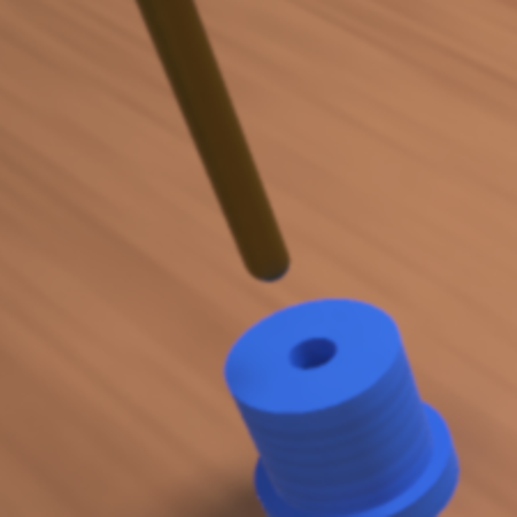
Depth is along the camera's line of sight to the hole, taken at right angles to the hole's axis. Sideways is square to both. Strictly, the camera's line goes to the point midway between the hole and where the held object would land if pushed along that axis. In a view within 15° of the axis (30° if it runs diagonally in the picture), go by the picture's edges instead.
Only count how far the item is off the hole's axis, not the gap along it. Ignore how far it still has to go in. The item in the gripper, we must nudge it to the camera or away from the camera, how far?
To the camera, 1.0 mm.
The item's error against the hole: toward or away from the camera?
Away
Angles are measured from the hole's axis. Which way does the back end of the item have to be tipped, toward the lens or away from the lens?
Away from the lens
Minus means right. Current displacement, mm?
0.9 mm
